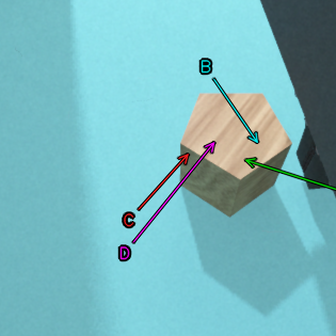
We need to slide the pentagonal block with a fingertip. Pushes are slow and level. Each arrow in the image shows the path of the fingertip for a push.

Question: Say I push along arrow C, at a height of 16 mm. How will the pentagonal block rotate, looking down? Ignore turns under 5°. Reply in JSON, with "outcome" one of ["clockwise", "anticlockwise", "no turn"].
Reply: {"outcome": "clockwise"}
